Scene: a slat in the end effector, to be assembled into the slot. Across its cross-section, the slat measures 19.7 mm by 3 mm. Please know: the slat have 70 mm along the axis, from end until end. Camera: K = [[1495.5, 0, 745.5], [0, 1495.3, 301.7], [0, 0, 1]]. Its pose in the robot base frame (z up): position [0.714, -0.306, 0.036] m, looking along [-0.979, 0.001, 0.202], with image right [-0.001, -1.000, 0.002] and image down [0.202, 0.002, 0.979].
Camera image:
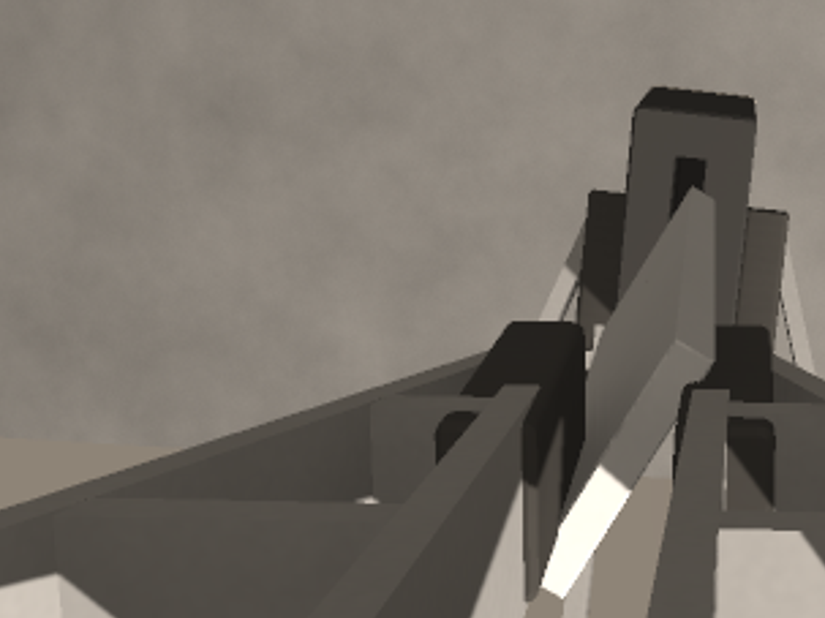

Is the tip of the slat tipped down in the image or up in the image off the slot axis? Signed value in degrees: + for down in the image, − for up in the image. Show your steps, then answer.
Tip at [657, 266]
50 mm back along its center line: [633, 389]
If it were straight, that would be at [621, 389]
The difference has a component of 0.3 px up in the image
At about 12.01 px/mm, that's 0.3 / 12.01 = 0.0 mm
Its back end leans asin(0.0 / 50) = 0° that way
=> 0
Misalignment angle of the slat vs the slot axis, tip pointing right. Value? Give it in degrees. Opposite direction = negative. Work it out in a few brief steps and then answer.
Tip at [657, 266]
50 mm back along its center line: [633, 389]
If it were straight, that would be at [621, 389]
The difference has a component of 12.5 px right
At about 12.48 px/mm, that's 12.5 / 12.48 = 1.0 mm
Its back end leans asin(1.0 / 50) = 1° that way, so its tip points left
=> -1
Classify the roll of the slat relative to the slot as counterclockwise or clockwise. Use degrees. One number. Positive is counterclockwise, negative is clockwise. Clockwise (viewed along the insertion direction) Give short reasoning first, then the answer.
Across its tip, its midline runs from [646, 259] to [669, 273]
Matched to the slot, that would run from [644, 265] to [671, 268]
So it's rolled about 25° clockwise
=> -25
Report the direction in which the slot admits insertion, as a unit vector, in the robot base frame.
[-1.00, 0.00, -0.02]
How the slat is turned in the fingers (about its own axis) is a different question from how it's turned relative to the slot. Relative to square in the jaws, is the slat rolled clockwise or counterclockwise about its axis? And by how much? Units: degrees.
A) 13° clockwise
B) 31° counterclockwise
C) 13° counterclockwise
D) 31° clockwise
D
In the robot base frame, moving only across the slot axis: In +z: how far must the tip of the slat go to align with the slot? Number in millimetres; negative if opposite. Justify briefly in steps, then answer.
Move right ≈ 2.0 mm, along [0.00, -1.00, 0.00]
Move down in the image ≈ 0.2 mm, along [-0.02, 0.00, 1.00]
z: 2.0 × 0.0 + 0.2 × 1.0 = 0.2 mm
=> 0.2
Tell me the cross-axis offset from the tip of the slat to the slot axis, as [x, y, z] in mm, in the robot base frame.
[0.0, -2.0, 0.2]
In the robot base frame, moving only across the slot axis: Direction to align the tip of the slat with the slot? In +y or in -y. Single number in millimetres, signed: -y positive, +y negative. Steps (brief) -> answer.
Move right ≈ 2.0 mm, along [0.00, -1.00, 0.00]
Move down in the image ≈ 0.2 mm, along [-0.02, 0.00, 1.00]
y: 2.0 × -1.0 + 0.2 × 0.0 = -2.0 mm
=> 2.0
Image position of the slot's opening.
[682, 239]
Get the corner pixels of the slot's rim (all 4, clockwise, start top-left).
[674, 155], [706, 159], [689, 321], [658, 318]
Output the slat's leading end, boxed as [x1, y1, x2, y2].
[601, 185, 715, 345]
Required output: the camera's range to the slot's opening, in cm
18.6 cm
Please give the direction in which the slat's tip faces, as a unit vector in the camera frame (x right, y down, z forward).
[-0.02, -0.22, 0.98]
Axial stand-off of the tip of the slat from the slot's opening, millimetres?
Hard to tell from nearly end-on: probably 7 to 27 mm. A side view would help.
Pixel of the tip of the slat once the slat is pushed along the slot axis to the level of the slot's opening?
[666, 238]
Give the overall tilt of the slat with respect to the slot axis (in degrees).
1
